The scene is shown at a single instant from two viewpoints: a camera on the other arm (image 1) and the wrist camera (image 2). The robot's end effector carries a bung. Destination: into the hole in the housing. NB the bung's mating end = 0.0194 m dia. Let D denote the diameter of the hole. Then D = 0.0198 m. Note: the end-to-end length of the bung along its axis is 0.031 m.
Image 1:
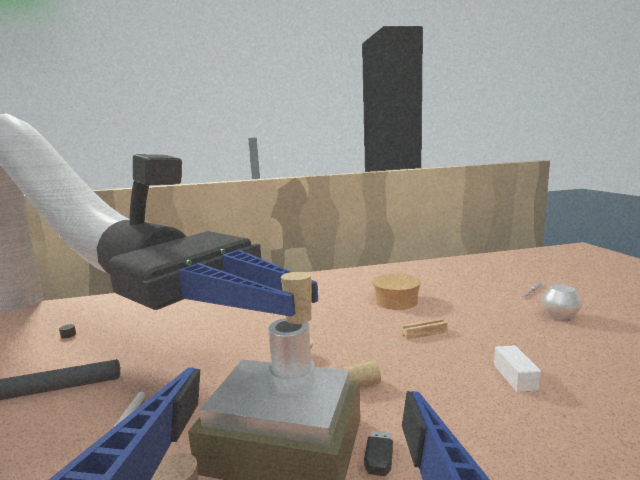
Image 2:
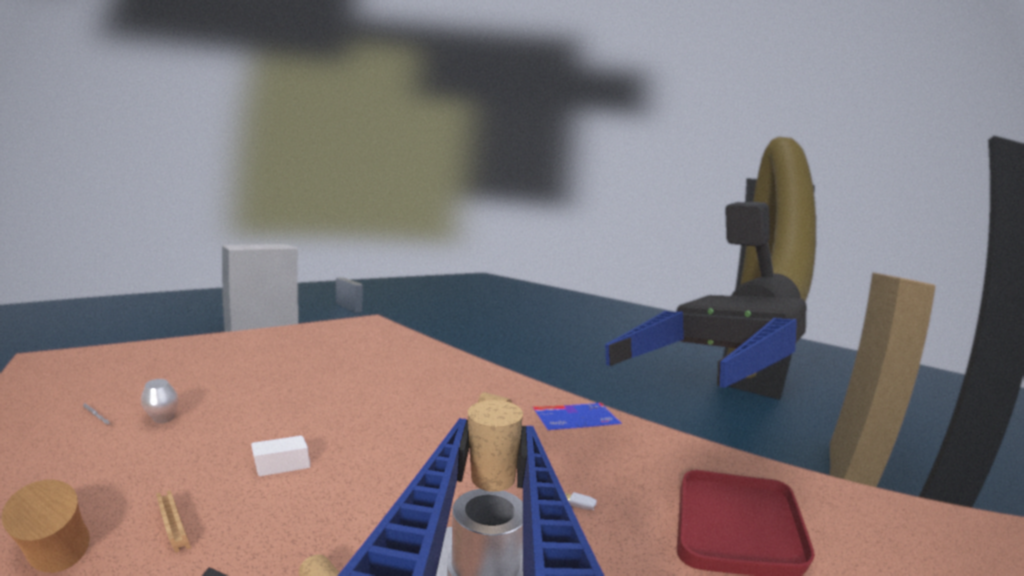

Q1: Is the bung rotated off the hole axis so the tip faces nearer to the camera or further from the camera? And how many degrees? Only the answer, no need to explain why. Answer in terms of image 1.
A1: 3° nearer

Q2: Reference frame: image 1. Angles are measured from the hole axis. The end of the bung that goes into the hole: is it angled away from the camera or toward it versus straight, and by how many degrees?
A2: Toward the camera, 3°

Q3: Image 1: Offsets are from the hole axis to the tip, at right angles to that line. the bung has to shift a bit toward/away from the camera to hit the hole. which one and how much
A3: away, 7.4 mm

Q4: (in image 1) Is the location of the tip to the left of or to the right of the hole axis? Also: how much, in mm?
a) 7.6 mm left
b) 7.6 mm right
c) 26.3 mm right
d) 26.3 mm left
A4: b

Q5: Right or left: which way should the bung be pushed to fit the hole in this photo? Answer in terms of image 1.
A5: It should be pushed to the left.
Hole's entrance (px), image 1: [288, 326]
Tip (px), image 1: [298, 318]
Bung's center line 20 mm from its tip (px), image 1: [297, 291]
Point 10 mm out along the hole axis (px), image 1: [287, 313]
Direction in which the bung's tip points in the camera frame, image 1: [0.05, 0.98, 0.19]
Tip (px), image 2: [493, 478]
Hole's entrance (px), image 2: [490, 509]
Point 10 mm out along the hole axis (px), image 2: [491, 490]
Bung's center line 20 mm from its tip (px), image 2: [494, 437]
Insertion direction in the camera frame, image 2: [-0.08, 0.98, 0.16]
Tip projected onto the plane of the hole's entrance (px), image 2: [492, 493]
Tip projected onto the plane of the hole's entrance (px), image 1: [299, 329]
